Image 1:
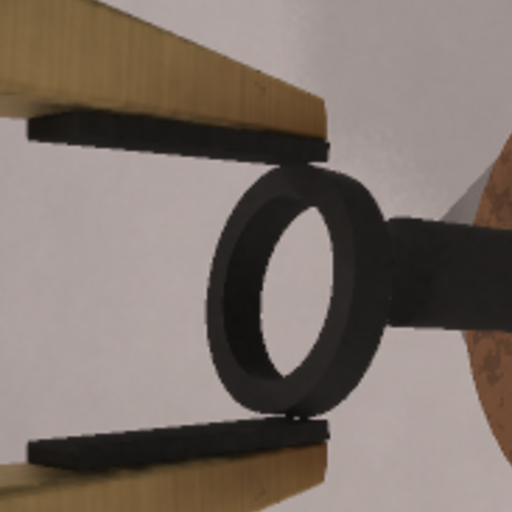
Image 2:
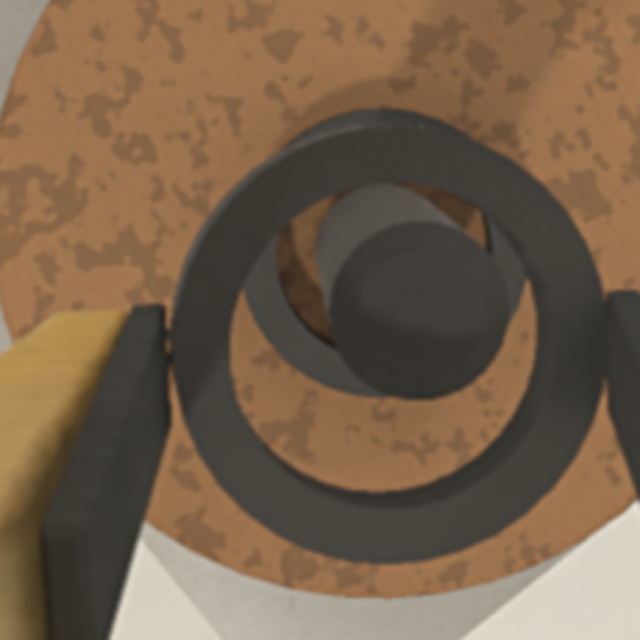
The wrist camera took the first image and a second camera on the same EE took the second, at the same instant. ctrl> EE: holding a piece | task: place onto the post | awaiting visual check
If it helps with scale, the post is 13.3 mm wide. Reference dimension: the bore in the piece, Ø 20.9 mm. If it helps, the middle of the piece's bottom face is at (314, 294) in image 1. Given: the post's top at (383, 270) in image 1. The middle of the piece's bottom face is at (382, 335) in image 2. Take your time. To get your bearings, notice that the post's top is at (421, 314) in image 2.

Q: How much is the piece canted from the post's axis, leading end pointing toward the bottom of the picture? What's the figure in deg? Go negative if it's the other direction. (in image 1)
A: 5
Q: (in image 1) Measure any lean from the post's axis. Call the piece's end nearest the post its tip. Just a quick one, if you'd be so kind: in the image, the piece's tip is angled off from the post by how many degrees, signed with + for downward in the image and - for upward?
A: +5°
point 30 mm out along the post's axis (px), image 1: (168, 252)
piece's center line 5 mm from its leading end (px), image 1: (279, 287)
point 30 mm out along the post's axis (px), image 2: (461, 380)
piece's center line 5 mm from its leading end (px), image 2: (394, 345)
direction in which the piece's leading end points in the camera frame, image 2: [-0.19, -0.06, 0.98]
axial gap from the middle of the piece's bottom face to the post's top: 10.2 mm
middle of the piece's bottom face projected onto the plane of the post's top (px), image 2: (375, 316)
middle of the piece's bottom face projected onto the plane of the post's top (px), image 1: (382, 298)
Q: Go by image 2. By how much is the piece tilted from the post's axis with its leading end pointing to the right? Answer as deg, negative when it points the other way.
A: -5
